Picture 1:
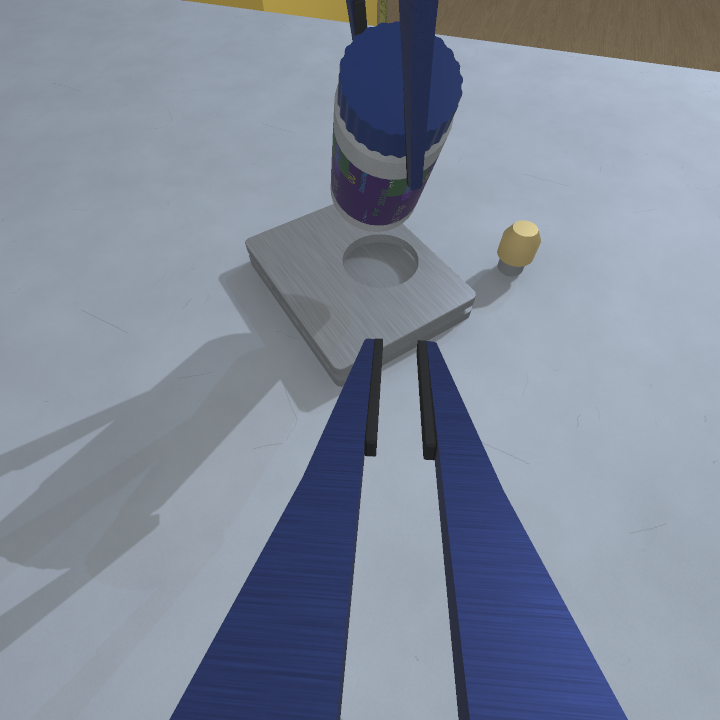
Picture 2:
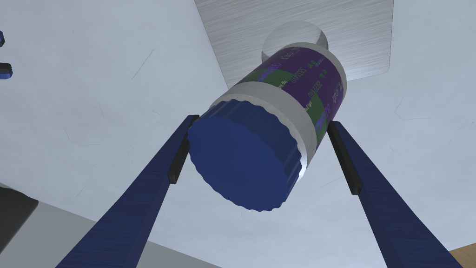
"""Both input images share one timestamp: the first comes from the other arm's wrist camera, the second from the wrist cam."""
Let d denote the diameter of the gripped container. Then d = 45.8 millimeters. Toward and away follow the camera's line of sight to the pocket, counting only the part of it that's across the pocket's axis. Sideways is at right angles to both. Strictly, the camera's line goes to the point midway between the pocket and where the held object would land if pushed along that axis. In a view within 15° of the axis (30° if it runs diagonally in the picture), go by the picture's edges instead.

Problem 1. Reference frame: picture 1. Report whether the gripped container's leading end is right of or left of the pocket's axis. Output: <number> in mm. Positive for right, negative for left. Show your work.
Leading end at (374, 191), pocket at (380, 259)
Gap along the axis ≈ 48.1 mm
Pushed straight in, it lands at (372, 260)
Its miss has a component of 7.8 px left
Scale that way ≈ 1.61 px/mm
Offset = 7.8 / 1.61 = 4.8 mm
Final answer: -4.8

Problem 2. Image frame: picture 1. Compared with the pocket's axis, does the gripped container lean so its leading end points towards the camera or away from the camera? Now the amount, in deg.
away, 26°

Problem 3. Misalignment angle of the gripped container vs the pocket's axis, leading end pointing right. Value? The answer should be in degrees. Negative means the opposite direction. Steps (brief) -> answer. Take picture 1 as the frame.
Leading end at (374, 191)
50 mm back along its center line: (389, 128)
If it were straight, that would be at (376, 87)
The difference has a component of 14.4 px right
At about 2.41 px/mm, that's 14.4 / 2.41 = 6.0 mm
Its tail end leans asin(6.0 / 50) = 7° that way, so its leading end points left
Final answer: -7

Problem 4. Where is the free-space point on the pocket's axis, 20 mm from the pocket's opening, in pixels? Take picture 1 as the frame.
(381, 234)

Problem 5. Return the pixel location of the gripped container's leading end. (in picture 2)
(304, 82)

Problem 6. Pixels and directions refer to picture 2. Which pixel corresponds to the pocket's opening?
(294, 54)

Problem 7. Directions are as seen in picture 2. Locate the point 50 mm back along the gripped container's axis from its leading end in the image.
(264, 129)

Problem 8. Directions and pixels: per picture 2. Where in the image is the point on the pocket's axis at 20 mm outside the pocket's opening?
(297, 67)

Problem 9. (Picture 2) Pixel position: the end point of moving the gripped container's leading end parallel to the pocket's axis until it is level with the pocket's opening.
(296, 48)

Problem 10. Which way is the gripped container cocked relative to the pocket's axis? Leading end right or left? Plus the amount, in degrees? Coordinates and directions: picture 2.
right, 25°

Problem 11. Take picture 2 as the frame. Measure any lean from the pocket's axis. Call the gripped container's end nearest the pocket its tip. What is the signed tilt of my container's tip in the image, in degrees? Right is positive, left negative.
25°

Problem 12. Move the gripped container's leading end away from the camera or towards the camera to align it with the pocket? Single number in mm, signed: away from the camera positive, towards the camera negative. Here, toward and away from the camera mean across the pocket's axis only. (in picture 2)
4.3

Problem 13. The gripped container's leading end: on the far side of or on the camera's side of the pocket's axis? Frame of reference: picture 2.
camera's side
